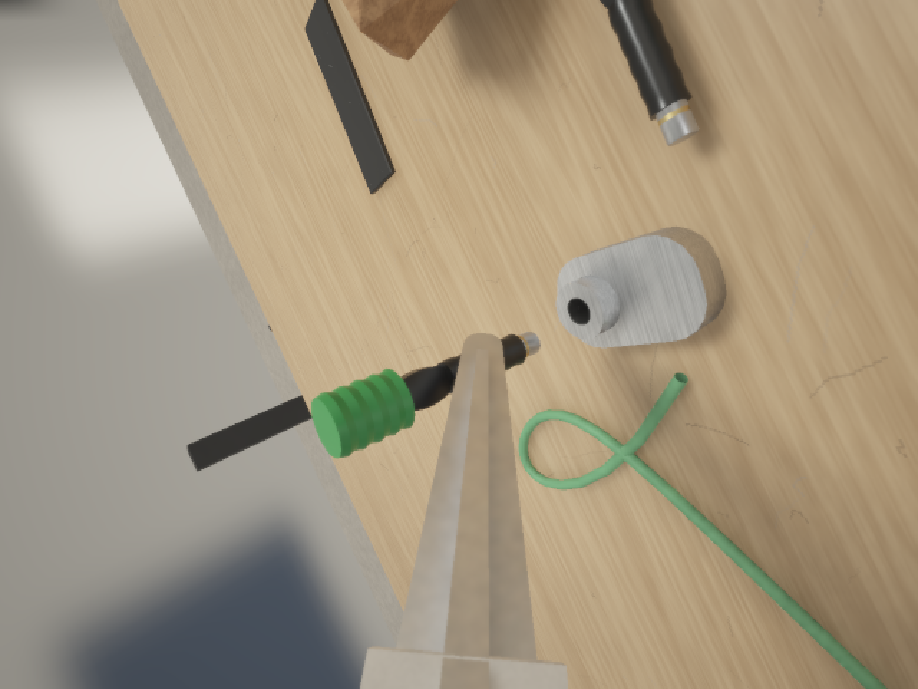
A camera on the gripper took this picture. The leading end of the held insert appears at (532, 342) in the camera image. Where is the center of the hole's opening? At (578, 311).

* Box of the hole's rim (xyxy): [568, 298, 589, 324]
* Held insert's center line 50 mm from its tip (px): (397, 398)
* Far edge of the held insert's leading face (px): (525, 345)
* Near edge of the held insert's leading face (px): (539, 338)
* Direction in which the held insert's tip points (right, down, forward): [0.77, -0.29, 0.57]
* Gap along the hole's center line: 11.1 mm
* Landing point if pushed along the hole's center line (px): (556, 330)
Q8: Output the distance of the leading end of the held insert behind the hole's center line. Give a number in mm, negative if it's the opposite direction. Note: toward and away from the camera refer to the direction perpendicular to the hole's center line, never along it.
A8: 12.7
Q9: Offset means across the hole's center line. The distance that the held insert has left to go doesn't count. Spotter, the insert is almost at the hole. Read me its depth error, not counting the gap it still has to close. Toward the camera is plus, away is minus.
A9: -12.7 mm
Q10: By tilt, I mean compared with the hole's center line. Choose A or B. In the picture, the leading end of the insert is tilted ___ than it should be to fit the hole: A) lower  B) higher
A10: A
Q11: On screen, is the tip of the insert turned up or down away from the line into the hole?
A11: down
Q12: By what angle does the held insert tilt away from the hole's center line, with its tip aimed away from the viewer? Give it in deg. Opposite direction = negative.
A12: 4
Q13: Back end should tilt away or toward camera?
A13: away
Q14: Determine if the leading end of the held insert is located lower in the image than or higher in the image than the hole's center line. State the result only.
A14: Lower
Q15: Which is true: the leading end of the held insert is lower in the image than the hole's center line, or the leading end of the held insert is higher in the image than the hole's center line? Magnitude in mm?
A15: Lower, 2.0 mm
